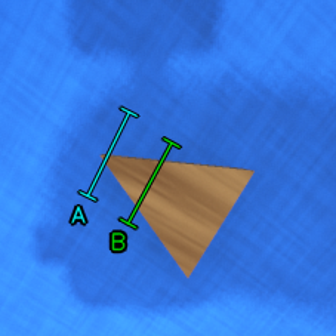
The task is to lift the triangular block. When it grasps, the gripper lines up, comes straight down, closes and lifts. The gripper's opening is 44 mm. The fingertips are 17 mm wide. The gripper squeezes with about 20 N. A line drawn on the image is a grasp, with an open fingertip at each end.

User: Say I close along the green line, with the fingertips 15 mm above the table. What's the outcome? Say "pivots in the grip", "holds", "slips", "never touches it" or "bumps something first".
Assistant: holds
